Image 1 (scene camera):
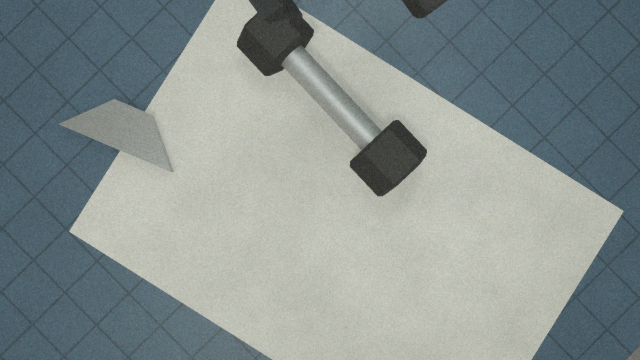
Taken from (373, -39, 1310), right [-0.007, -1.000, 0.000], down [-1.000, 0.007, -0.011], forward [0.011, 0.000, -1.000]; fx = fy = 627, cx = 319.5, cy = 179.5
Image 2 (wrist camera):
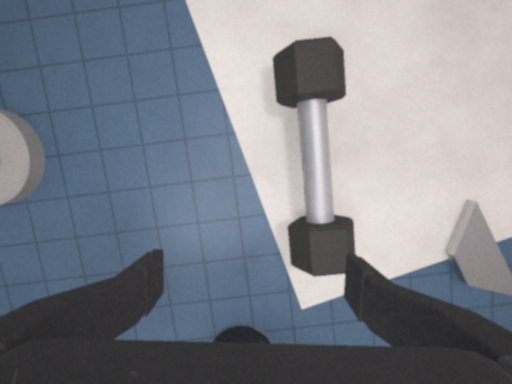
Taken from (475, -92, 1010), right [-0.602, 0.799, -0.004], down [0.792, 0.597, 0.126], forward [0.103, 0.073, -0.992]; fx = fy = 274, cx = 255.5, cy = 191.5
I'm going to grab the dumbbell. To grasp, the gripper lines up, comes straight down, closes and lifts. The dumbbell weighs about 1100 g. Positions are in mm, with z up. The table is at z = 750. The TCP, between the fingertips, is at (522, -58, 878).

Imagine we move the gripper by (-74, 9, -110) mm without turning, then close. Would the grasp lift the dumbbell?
Yes

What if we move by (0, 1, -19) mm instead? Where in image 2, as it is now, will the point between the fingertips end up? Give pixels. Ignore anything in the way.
(255, 260)

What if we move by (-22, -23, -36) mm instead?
(246, 200)
